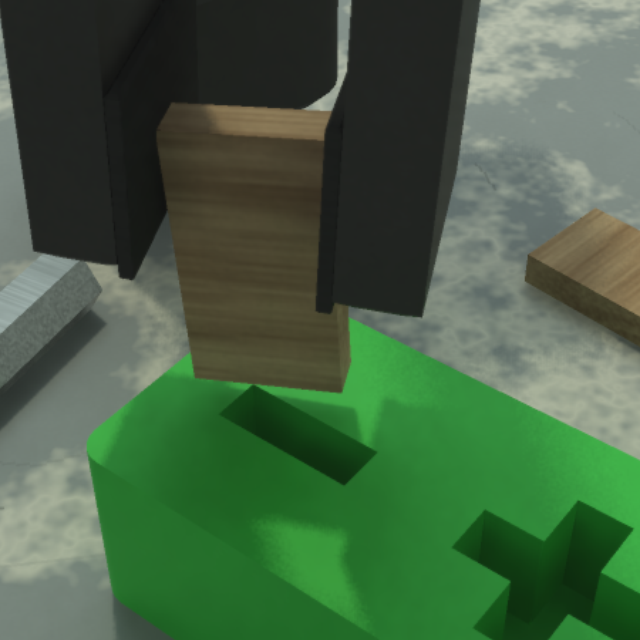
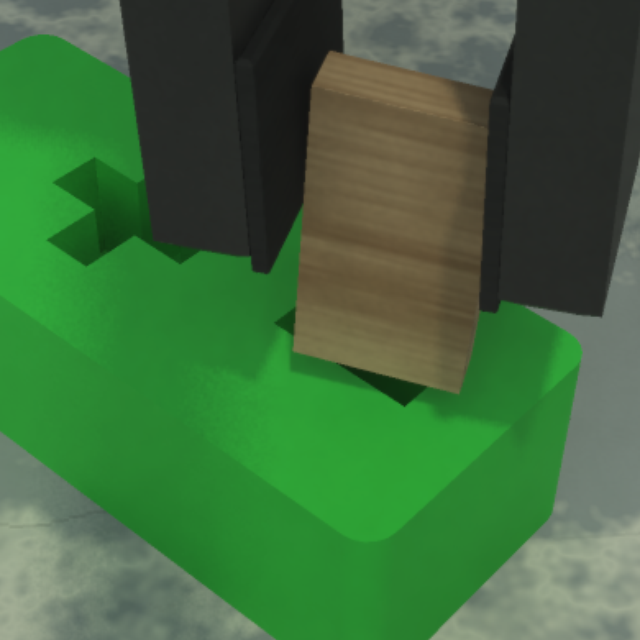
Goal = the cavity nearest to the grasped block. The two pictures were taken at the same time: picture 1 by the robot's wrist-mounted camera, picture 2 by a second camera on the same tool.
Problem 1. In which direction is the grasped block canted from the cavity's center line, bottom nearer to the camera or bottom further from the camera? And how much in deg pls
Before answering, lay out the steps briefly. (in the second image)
Bottom at [382, 354]
30 mm back along its center line: [415, 108]
If it were straight, that would be at [396, 101]
The difference has a component of 5.8 px nearer to the camera
At about 7.1 px/mm, that's 5.8 / 7.1 = 0.8 mm
Its back end leans asin(0.8 / 30) = 2° that way, so its bottom points further from the camera
Answer: 2° further

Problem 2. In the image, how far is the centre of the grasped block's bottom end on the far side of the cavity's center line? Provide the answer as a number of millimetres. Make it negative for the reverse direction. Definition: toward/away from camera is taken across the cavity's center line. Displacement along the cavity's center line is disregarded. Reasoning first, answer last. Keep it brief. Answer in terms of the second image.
The second image: bottom at [382, 354], cavity at [357, 348]
The first image: bottom at [272, 370], cavity at [296, 432]
Let g be the gap along the axis, d the offset away from the second image's camera, and s the offset to the right in the second image
s ≈ 2.5 mm
In the second image it looks -0.5 mm out along the axis: 0.71 g + 0.71 d - 0.01 s = -0.5
In the first image it looks 7.0 mm out along the axis: 0.69 g - 0.72 d + 0.01 s = 7.0
Solving: g = 4.6 mm, d = -5.3 mm
Answer: -5.3

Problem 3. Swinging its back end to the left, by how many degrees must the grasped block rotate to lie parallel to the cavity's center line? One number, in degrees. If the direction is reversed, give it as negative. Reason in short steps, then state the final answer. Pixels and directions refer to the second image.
Bottom at [382, 354]
30 mm back along its center line: [415, 108]
If it were straight, that would be at [396, 101]
The difference has a component of 18.8 px to the right
At about 11.99 px/mm, that's 18.8 / 11.99 = 1.6 mm
Its back end leans asin(1.6 / 30) = 3° that way, so its bottom points to the left
Answer: 3

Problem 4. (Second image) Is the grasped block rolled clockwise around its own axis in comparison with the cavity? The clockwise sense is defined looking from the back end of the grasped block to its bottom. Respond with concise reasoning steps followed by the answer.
Across its bottom, its midline runs from [300, 333] to [465, 375]
Matched to the cavity, that would run from [319, 311] to [448, 399]
So it's rolled about 25° anticlockwise
Answer: No

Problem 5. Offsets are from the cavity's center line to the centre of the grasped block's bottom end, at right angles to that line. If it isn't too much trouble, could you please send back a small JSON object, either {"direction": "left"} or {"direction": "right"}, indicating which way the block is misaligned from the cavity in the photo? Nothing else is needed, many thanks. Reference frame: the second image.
{"direction": "right"}

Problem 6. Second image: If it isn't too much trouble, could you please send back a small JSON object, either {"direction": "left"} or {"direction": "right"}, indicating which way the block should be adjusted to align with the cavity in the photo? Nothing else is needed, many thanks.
{"direction": "left"}
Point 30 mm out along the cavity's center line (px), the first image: [291, 212]
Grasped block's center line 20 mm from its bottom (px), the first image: [257, 222]
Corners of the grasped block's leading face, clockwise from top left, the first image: [207, 348], [351, 362], [341, 393], [194, 378]
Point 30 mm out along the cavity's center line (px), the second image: [366, 107]
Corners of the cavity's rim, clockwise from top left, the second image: [273, 323], [313, 293], [443, 373], [404, 406]
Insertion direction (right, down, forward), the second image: [-0.06, 0.70, 0.71]
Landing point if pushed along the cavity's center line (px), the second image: [380, 386]
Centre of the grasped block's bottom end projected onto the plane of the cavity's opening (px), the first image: [274, 399]

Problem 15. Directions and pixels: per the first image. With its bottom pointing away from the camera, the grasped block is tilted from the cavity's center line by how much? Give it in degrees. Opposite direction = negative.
-2

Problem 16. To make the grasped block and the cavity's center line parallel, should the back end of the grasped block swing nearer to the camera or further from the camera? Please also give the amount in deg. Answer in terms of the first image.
2° nearer
